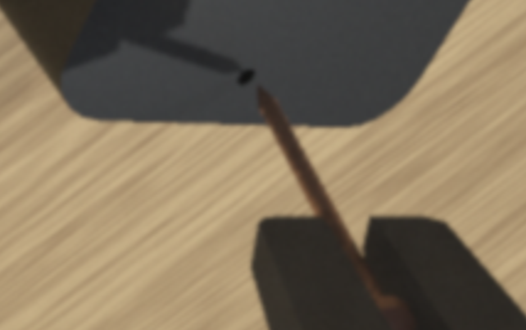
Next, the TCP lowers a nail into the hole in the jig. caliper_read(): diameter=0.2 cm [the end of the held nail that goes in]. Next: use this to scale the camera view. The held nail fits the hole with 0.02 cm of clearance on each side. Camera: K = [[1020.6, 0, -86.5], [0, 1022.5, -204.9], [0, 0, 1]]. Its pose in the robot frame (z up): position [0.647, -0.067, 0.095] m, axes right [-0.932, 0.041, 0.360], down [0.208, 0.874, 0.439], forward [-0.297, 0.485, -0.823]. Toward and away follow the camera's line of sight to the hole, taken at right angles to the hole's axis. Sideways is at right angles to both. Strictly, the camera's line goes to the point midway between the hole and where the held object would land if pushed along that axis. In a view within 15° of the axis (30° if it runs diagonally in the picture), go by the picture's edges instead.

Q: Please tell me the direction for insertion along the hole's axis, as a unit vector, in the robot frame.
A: [0.00, 0.00, -1.00]

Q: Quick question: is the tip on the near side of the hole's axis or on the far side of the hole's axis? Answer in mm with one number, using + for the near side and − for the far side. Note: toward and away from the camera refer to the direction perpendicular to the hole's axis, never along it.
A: 0

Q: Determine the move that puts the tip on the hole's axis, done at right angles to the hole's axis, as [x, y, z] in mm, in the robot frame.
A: [0.0, 0.4, 0.0]

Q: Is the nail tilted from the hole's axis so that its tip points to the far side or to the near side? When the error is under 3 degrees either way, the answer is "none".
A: far side

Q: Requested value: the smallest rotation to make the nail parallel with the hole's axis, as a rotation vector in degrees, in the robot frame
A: [-8, -20, 0]

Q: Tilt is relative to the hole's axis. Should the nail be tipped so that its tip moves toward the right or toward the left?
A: Its tip should move toward the left.

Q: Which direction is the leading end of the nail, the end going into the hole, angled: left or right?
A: right

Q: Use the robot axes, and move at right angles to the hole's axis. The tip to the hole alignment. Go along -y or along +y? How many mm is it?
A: 0 mm

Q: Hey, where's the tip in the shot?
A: (257, 85)

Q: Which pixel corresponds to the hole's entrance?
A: (246, 77)

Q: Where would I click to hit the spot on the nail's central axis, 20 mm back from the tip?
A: (334, 228)

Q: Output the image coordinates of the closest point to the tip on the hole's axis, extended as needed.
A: (257, 88)

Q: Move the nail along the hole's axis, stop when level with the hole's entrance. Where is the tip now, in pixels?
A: (246, 73)
